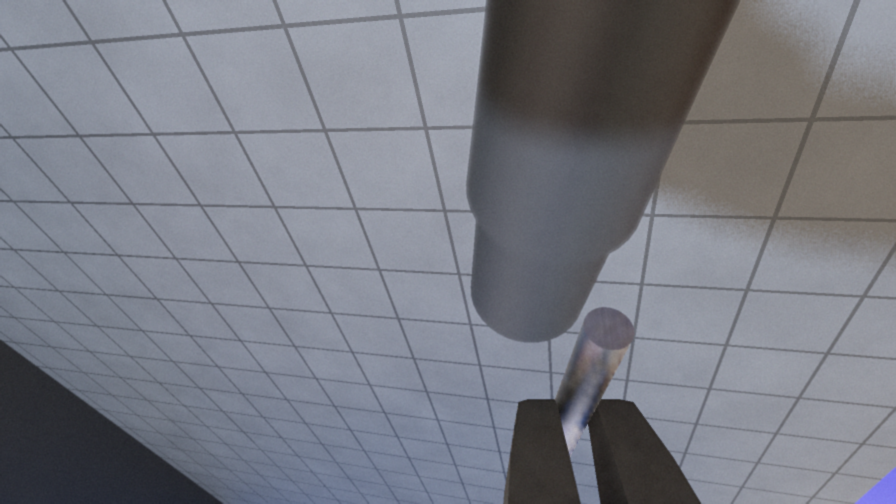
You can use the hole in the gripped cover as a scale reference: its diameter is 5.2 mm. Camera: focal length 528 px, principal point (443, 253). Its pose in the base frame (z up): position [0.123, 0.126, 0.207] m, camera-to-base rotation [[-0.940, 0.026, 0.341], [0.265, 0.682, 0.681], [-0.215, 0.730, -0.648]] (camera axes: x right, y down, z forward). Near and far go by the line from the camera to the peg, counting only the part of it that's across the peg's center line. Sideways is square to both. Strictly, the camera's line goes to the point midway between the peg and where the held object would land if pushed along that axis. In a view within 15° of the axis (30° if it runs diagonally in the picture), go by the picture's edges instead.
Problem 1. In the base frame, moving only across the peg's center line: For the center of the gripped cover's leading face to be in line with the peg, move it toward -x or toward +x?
-x
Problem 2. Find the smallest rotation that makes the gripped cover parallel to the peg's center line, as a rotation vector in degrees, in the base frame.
[6, -2, 2]
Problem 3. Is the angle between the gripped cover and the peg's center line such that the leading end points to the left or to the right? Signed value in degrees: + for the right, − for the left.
-3
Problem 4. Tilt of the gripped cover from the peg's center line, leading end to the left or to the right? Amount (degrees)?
left, 3°
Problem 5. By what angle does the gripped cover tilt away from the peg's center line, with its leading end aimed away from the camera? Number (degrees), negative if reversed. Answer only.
6
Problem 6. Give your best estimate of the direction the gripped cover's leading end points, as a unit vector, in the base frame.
[0.30, 0.94, -0.16]
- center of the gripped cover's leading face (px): (526, 291)
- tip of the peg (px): (608, 328)
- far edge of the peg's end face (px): (613, 308)
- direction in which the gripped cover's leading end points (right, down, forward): [0.00, 0.54, 0.84]
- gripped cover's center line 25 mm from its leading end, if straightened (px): (570, 68)
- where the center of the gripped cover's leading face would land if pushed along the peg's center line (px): (523, 304)
